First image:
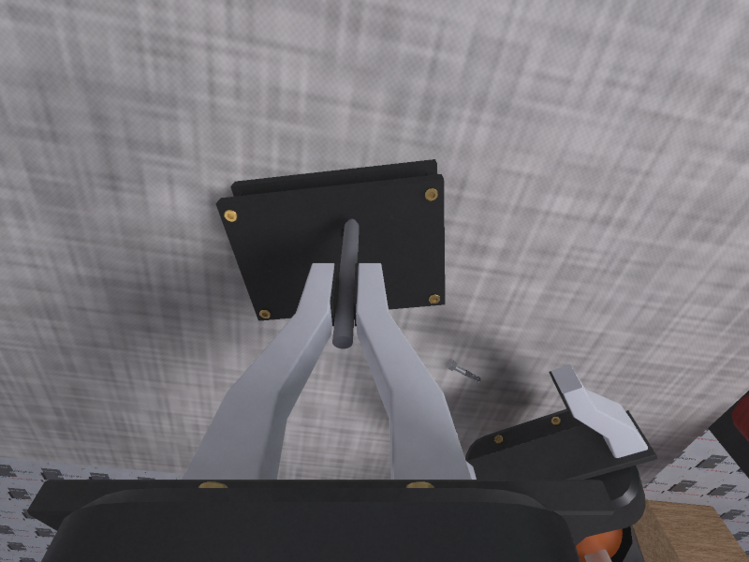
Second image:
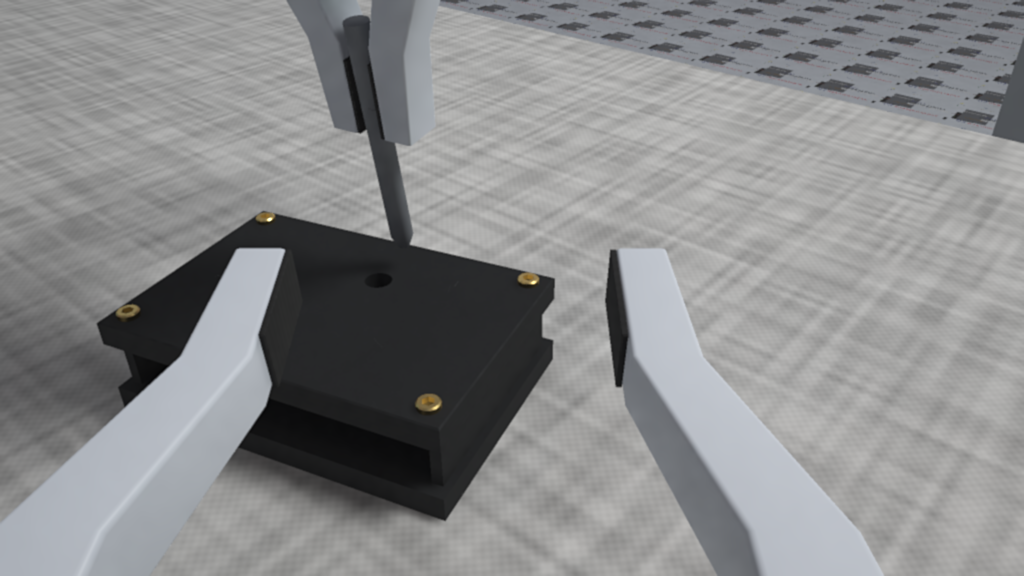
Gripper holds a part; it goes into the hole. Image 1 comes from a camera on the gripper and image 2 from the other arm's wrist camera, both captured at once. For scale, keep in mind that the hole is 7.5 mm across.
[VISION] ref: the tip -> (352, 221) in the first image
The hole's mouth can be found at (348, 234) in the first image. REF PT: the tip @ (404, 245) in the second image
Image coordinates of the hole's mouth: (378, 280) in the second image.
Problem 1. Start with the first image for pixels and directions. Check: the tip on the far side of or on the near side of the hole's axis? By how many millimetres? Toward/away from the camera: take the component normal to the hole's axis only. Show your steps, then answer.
The first image: tip at (352, 221), hole at (348, 234)
The second image: tip at (404, 245), hole at (378, 280)
Let g be the gap along the axis, d the offset away from the first image's camera, and s the offset to the right in the first image
s ≈ 1.0 mm
In the first image it looks -5.3 mm out along the axis: 0.46 g + 0.89 d - 0.01 s = -5.3
In the second image it looks 8.8 mm out along the axis: 0.85 g - 0.34 d - 0.4 s = 8.8
Solving: g = 7.0 mm, d = -9.6 mm
So: 9.6 mm to the near side
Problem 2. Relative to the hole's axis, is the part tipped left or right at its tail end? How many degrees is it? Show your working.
Tip at (352, 221)
50 mm back along its center line: (345, 309)
If it were straight, that would be at (344, 291)
The difference has a component of 2.8 px right
At about 3.14 px/mm, that's 2.8 / 3.14 = 0.9 mm
Its tail end leans asin(0.9 / 50) = 1° that way, so its tip points left
So: 1° right
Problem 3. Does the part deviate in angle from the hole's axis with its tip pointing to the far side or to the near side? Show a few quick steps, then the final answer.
If it were straight, the part would be seen about 26° from end-on
It's seen about 35° from end-on
Its tail end leans 35 - 26 = 9° to the far side, so its tip points to the near side
So: near side
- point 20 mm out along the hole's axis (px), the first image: (345, 257)
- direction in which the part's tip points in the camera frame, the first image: [0.00, -0.68, 0.73]
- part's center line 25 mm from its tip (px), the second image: (387, 167)
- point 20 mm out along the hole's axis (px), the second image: (371, 214)
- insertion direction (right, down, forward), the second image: [0.01, 0.84, 0.54]
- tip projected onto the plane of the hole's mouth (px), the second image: (406, 266)
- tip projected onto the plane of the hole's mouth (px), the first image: (352, 214)
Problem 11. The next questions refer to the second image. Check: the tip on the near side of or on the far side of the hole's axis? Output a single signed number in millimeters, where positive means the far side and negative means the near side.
5.7
